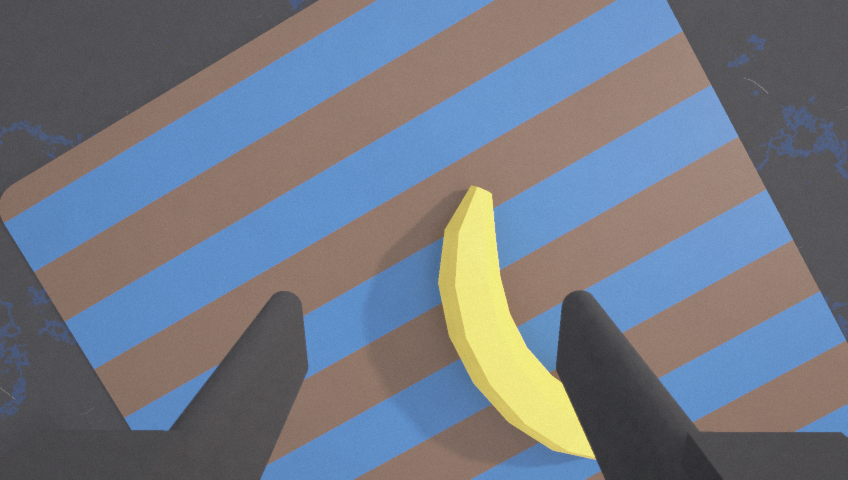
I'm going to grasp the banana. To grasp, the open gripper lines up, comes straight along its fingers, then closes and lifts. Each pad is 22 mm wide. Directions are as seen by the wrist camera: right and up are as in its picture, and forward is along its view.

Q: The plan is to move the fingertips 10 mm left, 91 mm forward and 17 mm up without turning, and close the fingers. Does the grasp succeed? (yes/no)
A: no

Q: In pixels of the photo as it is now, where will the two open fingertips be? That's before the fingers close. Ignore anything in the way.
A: (339, 248) and (470, 248)

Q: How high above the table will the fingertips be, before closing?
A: 9 mm

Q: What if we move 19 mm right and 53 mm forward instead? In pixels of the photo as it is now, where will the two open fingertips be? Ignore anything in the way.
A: (403, 301) and (567, 300)

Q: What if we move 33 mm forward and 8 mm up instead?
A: (335, 282) and (523, 281)

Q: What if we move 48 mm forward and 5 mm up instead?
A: (344, 288) and (513, 287)

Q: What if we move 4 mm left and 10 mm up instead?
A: (288, 287) and (537, 287)

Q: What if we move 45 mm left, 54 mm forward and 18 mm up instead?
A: (217, 247) and (379, 246)

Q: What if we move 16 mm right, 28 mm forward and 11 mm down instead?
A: (389, 349) and (584, 349)

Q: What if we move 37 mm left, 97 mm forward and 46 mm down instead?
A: (279, 391) and (406, 392)
